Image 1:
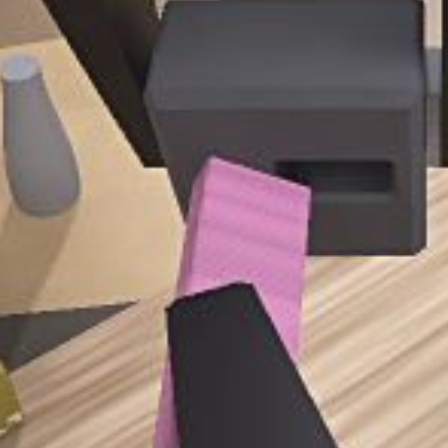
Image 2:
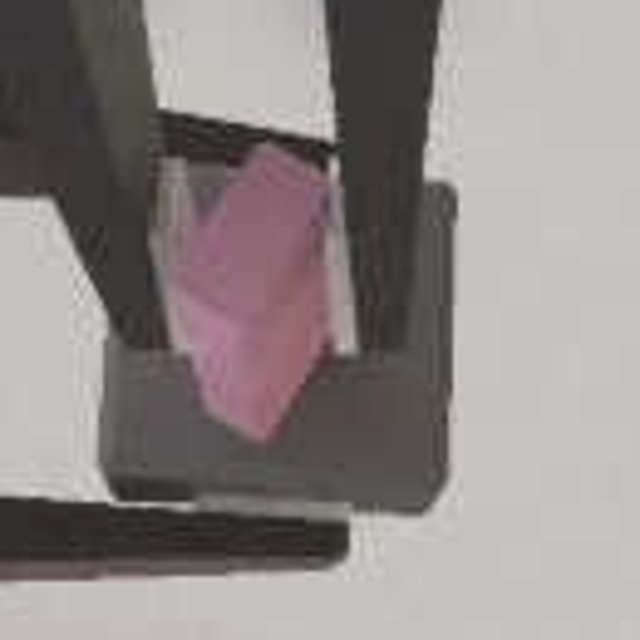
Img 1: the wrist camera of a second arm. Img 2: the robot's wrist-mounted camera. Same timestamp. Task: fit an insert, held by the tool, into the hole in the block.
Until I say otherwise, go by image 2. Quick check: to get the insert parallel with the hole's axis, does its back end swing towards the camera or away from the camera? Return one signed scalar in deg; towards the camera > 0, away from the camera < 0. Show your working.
Tip at (270, 368)
30 mm back along its center line: (258, 286)
If it were straight, that would be at (274, 287)
The difference has a component of 0.7 px away from the camera
At about 10.56 px/mm, that's 0.7 / 10.56 = 0.1 mm
Its back end leans asin(0.1 / 30) = 0° that way
Answer: 0

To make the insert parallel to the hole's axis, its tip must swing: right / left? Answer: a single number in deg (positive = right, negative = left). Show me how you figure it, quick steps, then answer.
Tip at (270, 368)
30 mm back along its center line: (258, 286)
If it were straight, that would be at (274, 287)
The difference has a component of 15.6 px left
At about 10.99 px/mm, that's 15.6 / 10.99 = 1.4 mm
Its back end leans asin(1.4 / 30) = 3° that way, so its tip points right
Answer: -3

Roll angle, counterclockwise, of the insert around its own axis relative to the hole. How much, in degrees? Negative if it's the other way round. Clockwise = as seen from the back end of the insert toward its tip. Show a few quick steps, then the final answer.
Across its tip, its midline runs from (240, 351) to (299, 385)
Matched to the hole, that would run from (235, 367) to (304, 370)
So it's rolled about 28° clockwise
Answer: -28

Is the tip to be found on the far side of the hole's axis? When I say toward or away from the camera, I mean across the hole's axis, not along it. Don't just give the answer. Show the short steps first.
Image 2: tip at (270, 368), hole at (266, 268)
Image 1: tip at (251, 188), hole at (334, 181)
Let g be the gap along the axis, d the offset away from image 2's camera, and s the offset to the right in image 2
s ≈ 0.9 mm
In image 2 it looks -10.7 mm out along the axis: 0.3 g + 0.95 d - 0.01 s = -10.7
In image 1 it looks 1.7 mm out along the axis: 0.81 g - 0.07 d + 0.58 s = 1.7
Solving: g = 0.5 mm, d = -11.4 mm
Answer: No

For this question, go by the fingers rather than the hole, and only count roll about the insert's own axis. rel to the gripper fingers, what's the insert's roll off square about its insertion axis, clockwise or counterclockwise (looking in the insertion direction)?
clockwise

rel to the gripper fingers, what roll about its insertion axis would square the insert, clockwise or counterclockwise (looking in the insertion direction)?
counterclockwise

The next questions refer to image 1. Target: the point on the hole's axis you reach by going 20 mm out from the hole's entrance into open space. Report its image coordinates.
(325, 311)

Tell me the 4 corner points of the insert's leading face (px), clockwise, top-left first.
(208, 155), (313, 189), (292, 218), (191, 186)

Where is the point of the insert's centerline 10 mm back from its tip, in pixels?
(244, 248)

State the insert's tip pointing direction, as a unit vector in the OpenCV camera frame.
[0.00, -0.77, 0.63]

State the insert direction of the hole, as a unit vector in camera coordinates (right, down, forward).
[0.00, -0.80, 0.60]

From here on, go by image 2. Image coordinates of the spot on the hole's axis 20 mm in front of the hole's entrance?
(269, 207)

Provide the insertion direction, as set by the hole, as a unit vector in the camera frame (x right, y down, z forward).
[-0.16, 0.26, 0.95]

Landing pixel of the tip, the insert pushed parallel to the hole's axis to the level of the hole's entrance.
(269, 369)

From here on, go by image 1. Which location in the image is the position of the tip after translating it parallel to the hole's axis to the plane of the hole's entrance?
(252, 185)
